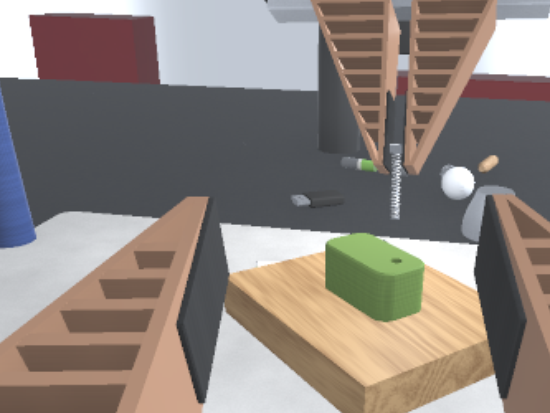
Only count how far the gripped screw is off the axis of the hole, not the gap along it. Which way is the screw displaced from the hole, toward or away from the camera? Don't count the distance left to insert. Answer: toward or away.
toward

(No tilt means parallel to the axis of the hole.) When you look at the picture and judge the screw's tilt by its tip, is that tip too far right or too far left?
The tip is too far right.

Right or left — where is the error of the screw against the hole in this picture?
Left

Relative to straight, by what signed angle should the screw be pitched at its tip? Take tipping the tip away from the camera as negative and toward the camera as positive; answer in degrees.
-12°
